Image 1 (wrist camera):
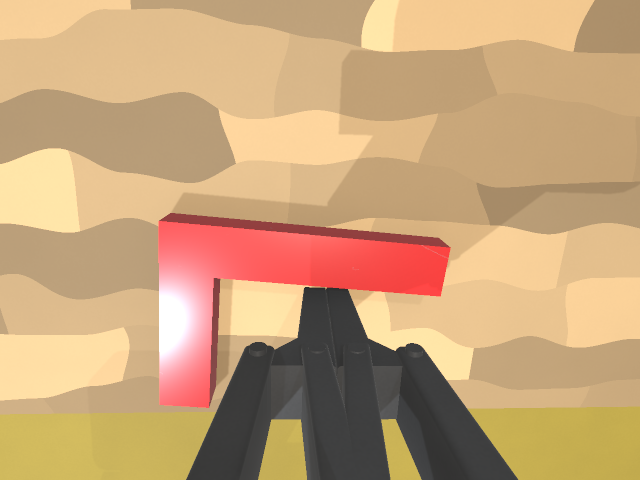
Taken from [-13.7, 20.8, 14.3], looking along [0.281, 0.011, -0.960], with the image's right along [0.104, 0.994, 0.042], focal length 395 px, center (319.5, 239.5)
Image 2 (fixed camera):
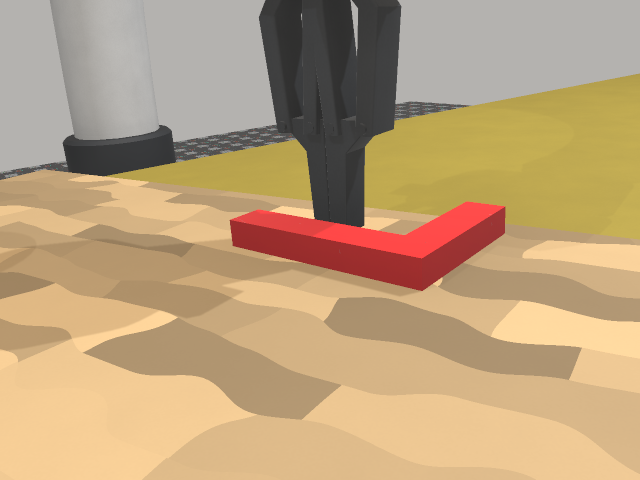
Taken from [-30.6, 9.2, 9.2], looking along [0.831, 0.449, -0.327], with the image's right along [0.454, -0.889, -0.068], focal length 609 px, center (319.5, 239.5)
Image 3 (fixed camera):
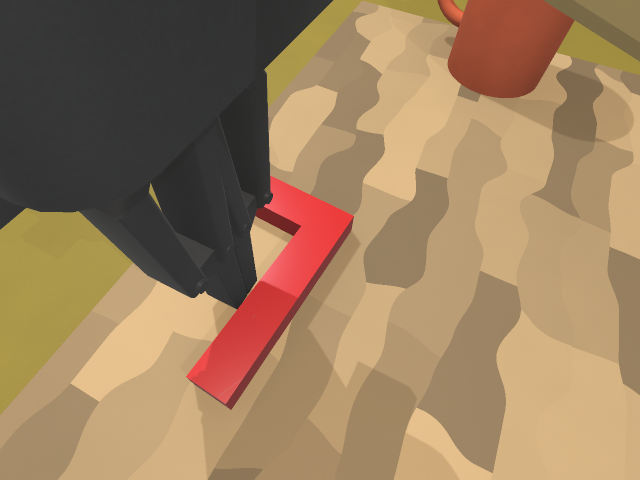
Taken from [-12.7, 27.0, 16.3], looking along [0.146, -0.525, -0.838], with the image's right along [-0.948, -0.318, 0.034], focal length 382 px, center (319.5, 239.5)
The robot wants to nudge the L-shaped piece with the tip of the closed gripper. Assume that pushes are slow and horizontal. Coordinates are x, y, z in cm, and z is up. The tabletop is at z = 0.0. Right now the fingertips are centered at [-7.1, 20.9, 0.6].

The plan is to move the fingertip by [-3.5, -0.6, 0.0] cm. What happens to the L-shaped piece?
It slides, and turns counterclockwise by about 30° (seen from above).

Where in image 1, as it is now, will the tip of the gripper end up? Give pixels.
[297, 219]

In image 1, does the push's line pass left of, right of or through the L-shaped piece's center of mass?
Right of it
